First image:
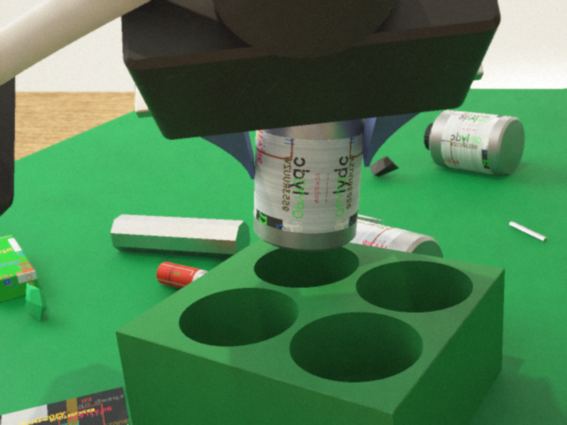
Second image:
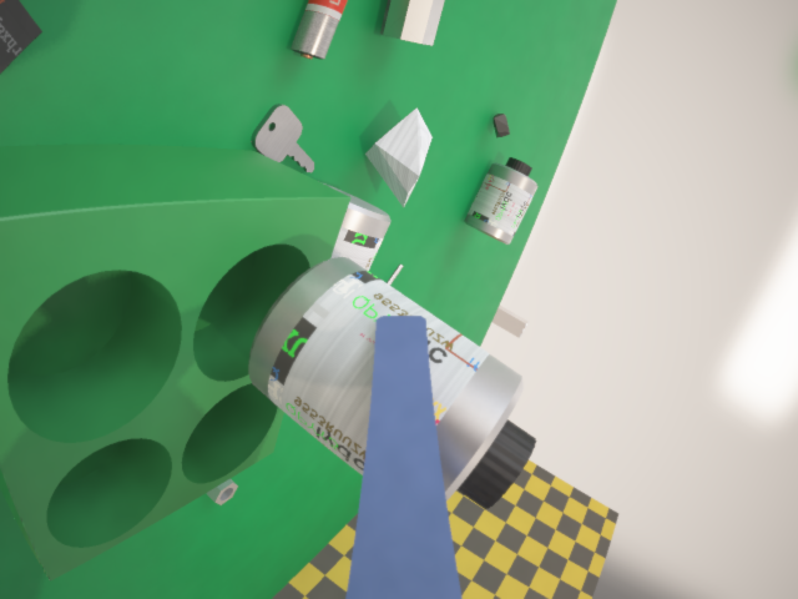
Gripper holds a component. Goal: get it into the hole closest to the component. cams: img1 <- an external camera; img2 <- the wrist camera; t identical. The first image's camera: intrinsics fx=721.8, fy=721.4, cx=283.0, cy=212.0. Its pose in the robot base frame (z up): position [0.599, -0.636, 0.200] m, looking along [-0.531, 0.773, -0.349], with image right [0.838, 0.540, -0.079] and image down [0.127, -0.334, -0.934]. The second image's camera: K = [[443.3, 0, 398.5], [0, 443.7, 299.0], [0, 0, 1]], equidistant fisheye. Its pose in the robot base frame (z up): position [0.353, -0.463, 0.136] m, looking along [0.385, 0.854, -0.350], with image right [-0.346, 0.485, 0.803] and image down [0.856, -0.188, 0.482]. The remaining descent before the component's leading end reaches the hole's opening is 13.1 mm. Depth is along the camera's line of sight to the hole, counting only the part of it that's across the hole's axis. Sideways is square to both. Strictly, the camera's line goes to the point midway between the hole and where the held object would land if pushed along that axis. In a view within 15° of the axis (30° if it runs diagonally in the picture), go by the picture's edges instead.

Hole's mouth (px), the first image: (306, 264)
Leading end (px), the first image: (304, 233)
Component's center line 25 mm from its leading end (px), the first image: (307, 184)
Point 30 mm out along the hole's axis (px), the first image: (302, 205)
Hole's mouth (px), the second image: (257, 316)
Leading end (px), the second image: (302, 321)
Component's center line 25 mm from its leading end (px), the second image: (363, 368)
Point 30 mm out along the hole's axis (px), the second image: (325, 367)
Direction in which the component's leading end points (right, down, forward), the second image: [-0.80, -0.55, 0.25]
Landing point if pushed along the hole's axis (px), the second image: (274, 301)
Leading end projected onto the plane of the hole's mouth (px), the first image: (306, 257)

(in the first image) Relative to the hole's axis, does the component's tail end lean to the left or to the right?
Right

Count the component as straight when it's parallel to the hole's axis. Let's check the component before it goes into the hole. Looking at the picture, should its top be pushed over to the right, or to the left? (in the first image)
Left

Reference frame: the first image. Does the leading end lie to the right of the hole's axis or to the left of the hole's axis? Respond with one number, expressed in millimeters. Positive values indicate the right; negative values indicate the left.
0.3

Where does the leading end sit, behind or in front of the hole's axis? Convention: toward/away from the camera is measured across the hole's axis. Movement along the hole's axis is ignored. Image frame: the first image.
Behind

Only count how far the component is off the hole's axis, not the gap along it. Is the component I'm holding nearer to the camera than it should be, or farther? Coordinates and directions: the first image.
It's farther than it should be.

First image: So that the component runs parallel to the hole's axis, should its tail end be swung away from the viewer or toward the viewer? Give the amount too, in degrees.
0°

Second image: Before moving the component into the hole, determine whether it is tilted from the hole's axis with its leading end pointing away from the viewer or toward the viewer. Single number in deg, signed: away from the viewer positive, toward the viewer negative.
-6

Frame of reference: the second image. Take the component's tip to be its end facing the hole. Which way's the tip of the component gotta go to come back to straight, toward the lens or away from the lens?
Away

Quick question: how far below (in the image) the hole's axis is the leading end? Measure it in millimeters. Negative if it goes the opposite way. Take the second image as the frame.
-7.1

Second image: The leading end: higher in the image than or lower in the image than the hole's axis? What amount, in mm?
7.1 mm higher
